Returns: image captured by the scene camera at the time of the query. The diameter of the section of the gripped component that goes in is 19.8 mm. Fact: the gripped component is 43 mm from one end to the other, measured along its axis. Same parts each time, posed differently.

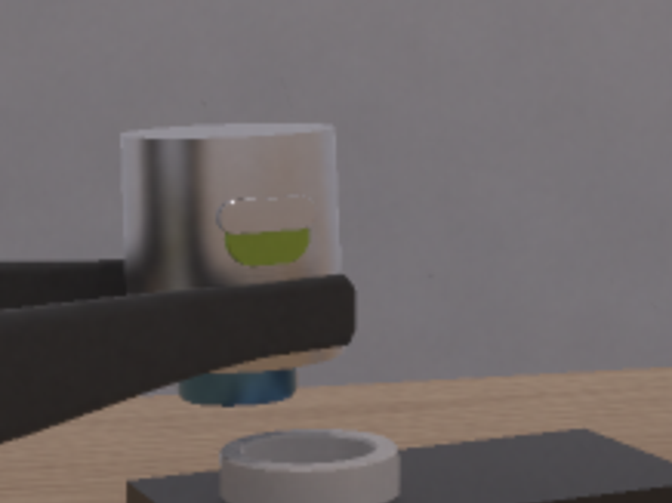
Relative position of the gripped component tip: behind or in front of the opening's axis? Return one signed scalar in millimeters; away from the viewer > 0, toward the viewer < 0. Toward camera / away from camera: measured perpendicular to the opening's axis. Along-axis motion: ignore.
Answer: +9.9

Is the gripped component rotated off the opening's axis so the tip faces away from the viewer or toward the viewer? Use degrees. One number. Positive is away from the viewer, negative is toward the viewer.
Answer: 0

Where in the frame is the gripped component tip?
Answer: (237, 395)

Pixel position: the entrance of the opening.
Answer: (308, 447)

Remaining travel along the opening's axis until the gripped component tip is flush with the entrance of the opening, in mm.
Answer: 6.7 mm

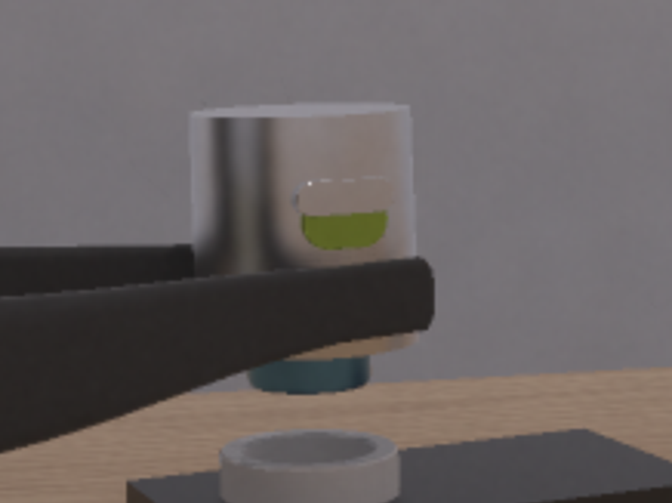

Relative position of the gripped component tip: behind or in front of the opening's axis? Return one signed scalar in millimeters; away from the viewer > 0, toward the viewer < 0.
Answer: -0.3

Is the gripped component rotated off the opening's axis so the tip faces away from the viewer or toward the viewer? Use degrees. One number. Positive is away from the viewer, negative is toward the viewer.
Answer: 0

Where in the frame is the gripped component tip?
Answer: (309, 382)

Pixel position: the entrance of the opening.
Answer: (308, 447)

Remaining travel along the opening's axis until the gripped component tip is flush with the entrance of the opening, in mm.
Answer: 10.2 mm

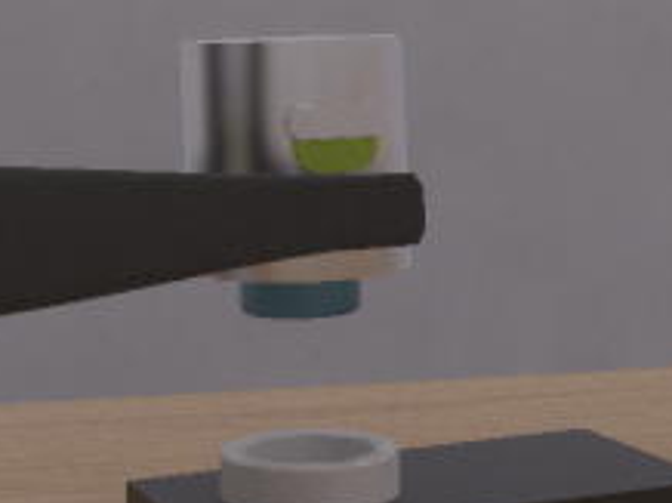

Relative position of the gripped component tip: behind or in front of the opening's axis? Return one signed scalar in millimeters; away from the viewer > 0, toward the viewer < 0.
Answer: +0.4

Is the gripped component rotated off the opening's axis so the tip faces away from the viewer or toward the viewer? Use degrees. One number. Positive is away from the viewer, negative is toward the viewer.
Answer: 0

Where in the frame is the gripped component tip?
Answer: (300, 309)

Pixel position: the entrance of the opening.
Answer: (308, 447)

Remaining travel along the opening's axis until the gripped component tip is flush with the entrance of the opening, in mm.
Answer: 21.7 mm

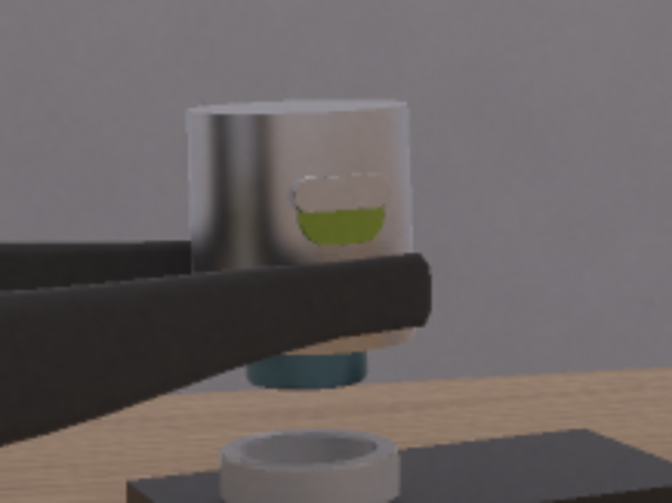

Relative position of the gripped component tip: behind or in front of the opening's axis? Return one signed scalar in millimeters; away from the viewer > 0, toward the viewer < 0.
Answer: +0.3

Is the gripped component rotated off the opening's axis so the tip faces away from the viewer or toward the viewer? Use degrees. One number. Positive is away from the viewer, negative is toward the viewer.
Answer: 0

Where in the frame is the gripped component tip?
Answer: (306, 378)

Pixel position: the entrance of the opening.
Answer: (308, 447)

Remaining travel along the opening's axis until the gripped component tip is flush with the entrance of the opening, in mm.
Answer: 10.8 mm

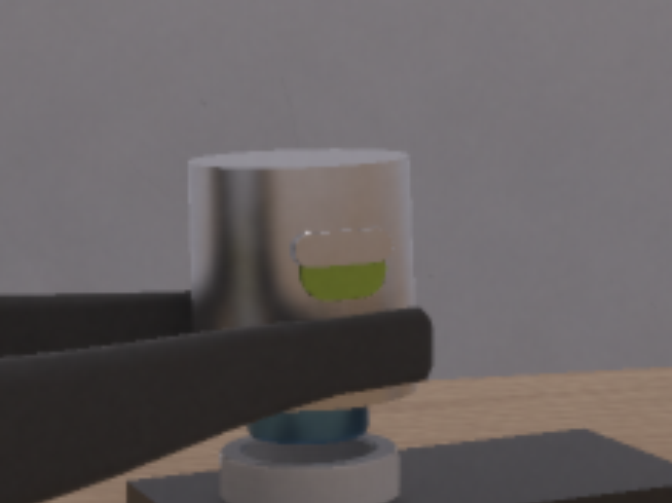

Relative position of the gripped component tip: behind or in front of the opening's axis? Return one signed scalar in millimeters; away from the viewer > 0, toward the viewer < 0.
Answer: 0.0

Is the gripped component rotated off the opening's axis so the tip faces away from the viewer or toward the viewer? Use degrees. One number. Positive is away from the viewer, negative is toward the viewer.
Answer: 0

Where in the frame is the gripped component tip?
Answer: (307, 431)

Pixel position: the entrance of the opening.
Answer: (308, 447)

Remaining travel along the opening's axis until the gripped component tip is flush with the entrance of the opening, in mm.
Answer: 2.5 mm

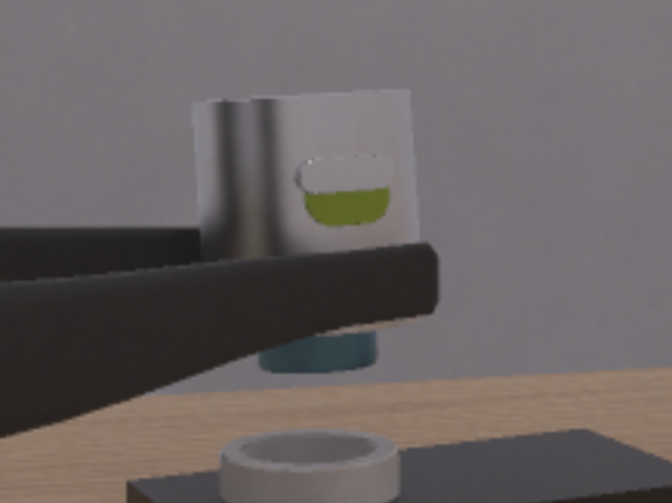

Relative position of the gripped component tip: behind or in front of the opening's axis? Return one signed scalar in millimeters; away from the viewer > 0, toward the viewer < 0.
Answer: +3.6

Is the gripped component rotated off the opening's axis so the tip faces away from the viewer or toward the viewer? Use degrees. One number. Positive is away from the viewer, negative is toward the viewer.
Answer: -2

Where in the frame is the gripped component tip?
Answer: (318, 365)

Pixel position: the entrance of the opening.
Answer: (308, 447)

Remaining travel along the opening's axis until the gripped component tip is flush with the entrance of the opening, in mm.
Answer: 12.3 mm

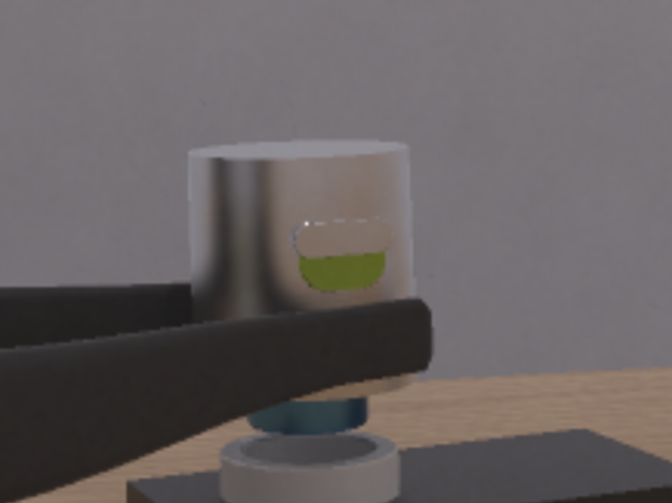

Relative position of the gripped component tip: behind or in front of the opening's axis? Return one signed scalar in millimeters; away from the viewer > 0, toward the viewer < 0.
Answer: +0.2

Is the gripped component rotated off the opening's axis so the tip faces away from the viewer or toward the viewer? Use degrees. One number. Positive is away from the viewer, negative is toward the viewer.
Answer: 0

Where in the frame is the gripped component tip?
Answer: (307, 422)

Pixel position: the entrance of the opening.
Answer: (308, 447)

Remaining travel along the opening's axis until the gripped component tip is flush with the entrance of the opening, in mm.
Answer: 4.0 mm
